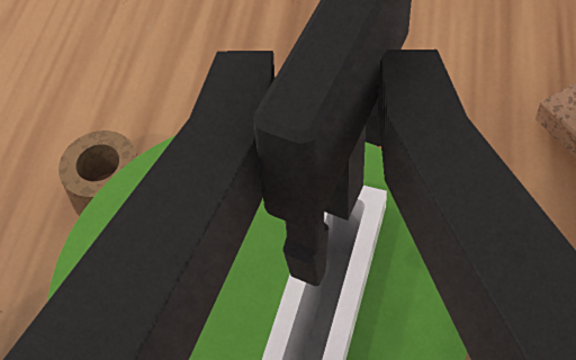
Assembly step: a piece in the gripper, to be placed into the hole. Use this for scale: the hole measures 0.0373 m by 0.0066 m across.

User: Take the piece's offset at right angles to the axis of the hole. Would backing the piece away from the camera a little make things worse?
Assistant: Yes

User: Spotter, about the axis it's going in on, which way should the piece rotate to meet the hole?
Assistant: Counterclockwise

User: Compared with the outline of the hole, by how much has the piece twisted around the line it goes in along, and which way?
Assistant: Clockwise, 7°.

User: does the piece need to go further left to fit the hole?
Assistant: yes

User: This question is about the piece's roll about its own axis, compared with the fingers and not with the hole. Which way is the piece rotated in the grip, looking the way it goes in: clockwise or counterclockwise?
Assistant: clockwise
